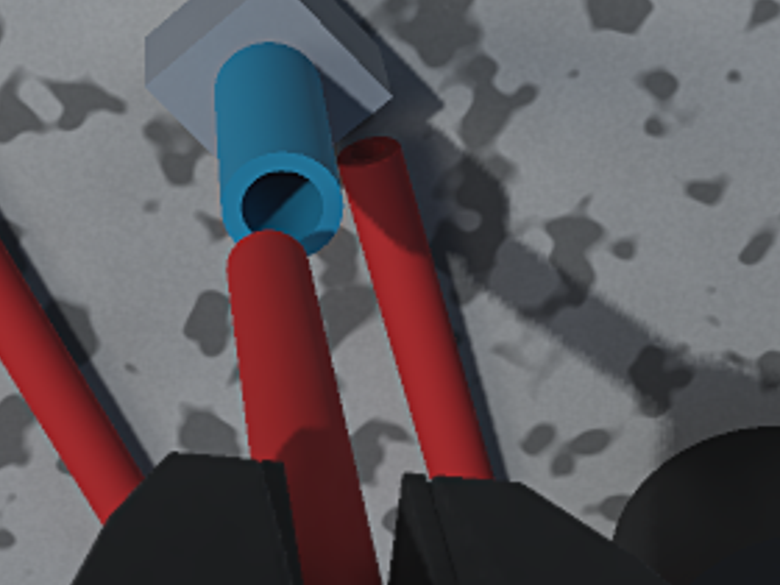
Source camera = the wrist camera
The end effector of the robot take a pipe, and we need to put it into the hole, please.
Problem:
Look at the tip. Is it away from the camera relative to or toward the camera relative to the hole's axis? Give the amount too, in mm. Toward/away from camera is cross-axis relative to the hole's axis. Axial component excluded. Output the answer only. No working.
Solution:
away, 0.4 mm

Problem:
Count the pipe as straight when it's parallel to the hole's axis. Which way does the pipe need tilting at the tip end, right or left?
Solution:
Right

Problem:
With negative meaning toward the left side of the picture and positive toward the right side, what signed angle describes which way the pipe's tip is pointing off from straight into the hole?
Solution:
-2°

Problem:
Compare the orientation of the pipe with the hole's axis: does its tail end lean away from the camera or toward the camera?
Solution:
toward

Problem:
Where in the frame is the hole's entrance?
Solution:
x=282, y=207

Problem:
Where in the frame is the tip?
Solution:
x=268, y=268

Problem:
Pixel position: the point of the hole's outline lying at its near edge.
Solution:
x=278, y=170

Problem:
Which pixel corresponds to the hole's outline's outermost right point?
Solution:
x=323, y=203

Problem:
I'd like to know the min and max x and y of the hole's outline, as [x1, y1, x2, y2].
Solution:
[241, 170, 323, 244]

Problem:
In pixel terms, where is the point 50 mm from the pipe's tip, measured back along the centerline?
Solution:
x=319, y=556

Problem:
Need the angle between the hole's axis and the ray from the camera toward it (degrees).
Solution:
26°

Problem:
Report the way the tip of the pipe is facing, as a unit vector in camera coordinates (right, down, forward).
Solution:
[0.05, -0.26, 0.96]

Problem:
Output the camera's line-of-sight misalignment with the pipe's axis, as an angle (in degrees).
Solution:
24°

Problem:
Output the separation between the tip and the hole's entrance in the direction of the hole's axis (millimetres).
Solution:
11.6 mm

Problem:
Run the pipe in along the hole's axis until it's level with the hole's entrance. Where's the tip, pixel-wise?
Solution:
x=262, y=213

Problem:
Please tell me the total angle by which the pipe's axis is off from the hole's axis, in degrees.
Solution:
5°
